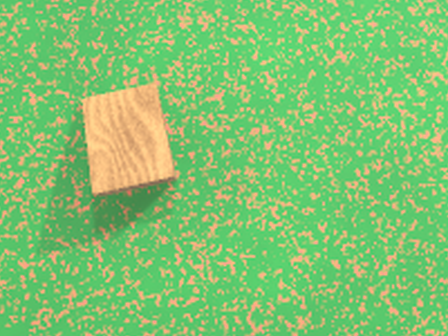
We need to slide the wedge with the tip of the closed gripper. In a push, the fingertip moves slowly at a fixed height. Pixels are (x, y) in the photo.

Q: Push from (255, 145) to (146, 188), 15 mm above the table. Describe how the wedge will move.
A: It slides, and turns clockwise by about 35° (seen from above).
